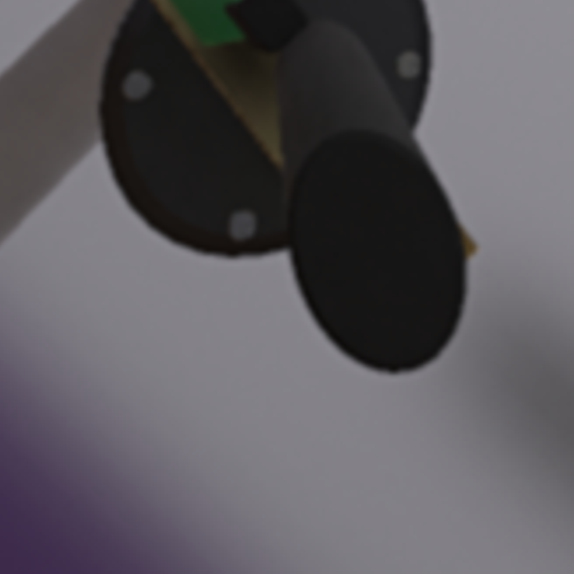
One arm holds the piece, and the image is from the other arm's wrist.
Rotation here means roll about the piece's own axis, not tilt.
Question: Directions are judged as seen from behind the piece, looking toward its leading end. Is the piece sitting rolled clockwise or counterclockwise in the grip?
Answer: Counterclockwise
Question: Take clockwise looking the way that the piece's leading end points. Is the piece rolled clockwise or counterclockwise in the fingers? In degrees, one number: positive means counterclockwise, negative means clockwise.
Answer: 9
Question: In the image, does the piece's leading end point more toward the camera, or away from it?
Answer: Toward
